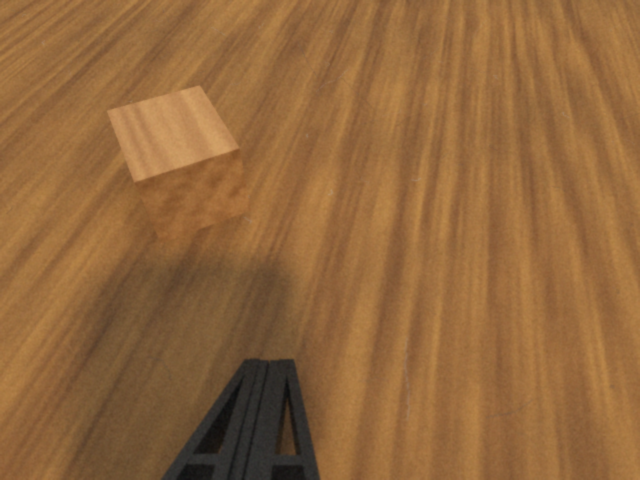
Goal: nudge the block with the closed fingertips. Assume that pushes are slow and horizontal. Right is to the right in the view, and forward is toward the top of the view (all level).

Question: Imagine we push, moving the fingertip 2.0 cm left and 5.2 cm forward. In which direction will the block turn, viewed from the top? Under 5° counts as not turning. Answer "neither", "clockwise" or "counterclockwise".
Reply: counterclockwise

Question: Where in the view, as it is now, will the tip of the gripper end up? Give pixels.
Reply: [208, 181]

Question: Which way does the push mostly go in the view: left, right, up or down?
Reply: up

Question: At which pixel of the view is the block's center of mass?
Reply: [180, 162]

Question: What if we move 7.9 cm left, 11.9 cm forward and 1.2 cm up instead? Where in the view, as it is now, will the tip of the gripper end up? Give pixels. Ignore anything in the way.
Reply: [54, 16]

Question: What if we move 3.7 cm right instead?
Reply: [462, 370]

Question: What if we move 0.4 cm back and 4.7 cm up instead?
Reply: [228, 219]
